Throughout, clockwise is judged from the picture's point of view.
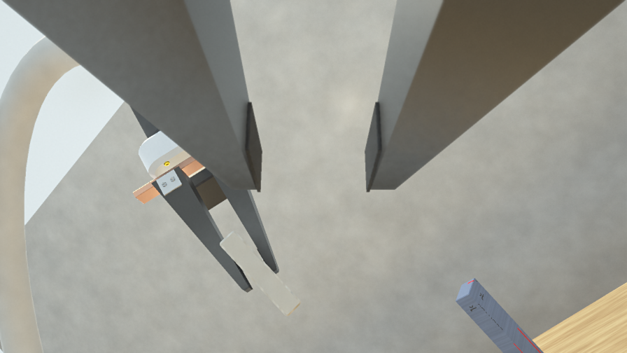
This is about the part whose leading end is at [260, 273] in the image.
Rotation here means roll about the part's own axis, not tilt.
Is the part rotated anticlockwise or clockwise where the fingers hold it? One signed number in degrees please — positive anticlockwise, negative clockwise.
11
